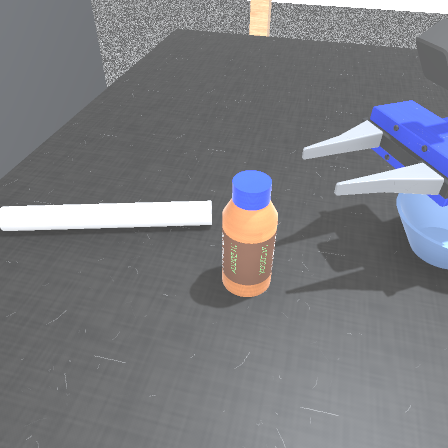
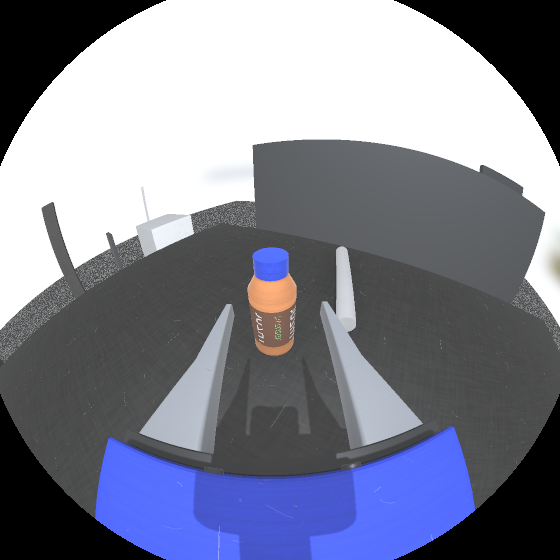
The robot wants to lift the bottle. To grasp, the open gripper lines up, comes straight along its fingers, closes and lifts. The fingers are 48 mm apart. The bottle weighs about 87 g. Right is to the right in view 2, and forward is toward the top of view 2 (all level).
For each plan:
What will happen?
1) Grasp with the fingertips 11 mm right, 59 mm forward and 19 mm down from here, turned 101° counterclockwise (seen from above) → It slips out as the fingers close.
